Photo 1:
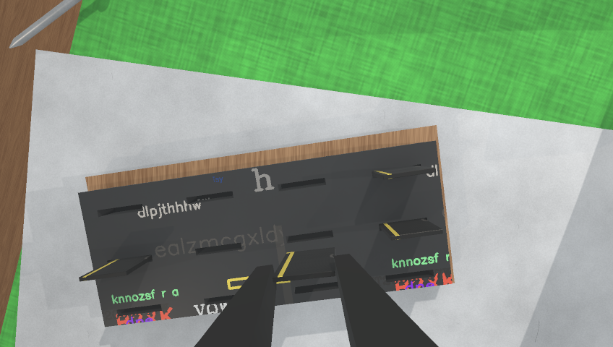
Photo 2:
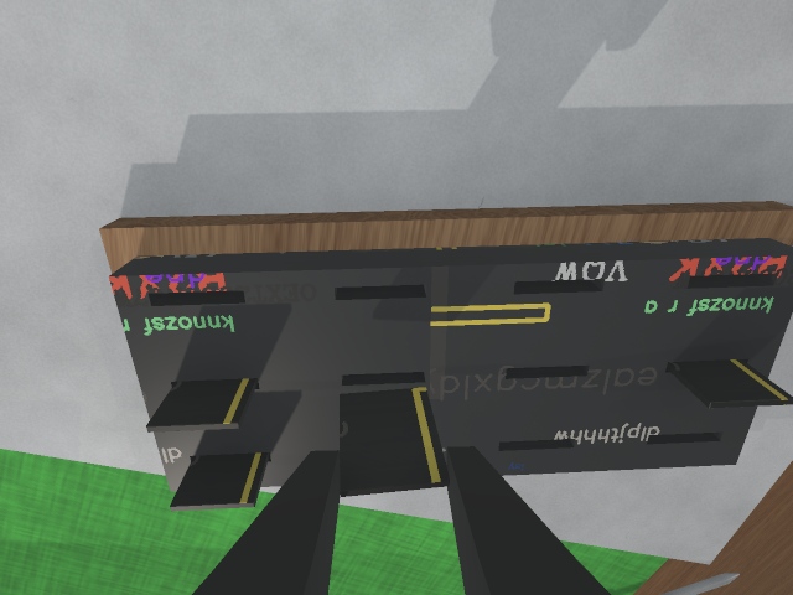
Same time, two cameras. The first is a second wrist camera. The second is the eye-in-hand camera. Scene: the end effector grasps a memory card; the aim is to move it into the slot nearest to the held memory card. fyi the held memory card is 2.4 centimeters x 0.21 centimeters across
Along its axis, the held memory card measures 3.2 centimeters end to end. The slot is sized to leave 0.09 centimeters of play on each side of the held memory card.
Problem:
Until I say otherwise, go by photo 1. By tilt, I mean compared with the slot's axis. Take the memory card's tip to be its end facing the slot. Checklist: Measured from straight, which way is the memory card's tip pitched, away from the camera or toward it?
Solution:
The tip is pitched 3° away from the camera.
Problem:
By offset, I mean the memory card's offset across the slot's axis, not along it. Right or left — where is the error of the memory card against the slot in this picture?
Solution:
Right
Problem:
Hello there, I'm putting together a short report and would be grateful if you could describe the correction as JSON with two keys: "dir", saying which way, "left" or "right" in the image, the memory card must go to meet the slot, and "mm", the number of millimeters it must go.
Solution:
{"dir": "left", "mm": 1.0}
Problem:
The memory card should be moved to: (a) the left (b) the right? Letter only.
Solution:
a
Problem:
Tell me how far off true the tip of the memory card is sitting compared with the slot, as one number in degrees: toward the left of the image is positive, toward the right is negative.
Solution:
-4°
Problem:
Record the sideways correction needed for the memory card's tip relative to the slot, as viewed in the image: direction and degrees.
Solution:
Left, 4°
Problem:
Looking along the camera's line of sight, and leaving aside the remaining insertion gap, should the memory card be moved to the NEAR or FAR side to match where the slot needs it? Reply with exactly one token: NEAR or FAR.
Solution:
NEAR
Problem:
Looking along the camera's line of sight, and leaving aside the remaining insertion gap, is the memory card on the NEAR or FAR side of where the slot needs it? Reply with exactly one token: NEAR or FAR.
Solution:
FAR
